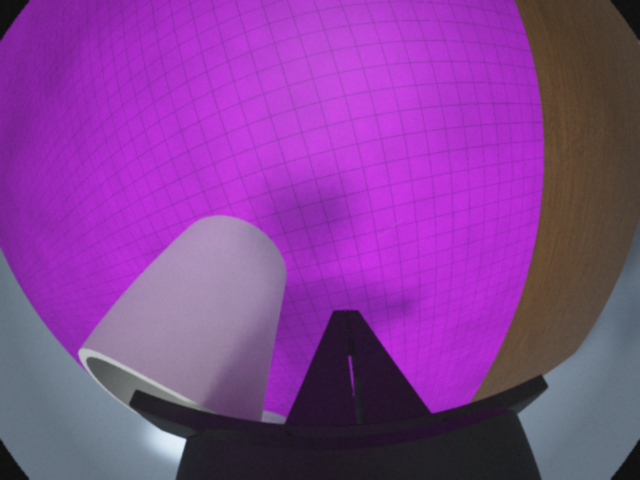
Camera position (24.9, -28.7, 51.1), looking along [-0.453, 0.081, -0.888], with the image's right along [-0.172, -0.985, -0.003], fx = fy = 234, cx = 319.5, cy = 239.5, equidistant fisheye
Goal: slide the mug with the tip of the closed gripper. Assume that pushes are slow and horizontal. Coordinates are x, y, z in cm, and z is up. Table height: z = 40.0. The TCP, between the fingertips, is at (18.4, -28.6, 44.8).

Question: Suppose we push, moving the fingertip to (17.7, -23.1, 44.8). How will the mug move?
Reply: It slides along with almost no turn.

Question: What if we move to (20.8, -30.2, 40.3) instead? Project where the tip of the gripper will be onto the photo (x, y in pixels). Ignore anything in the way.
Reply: (363, 207)

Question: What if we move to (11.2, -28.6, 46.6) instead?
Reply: (359, 419)

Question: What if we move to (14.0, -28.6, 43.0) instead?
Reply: (350, 344)
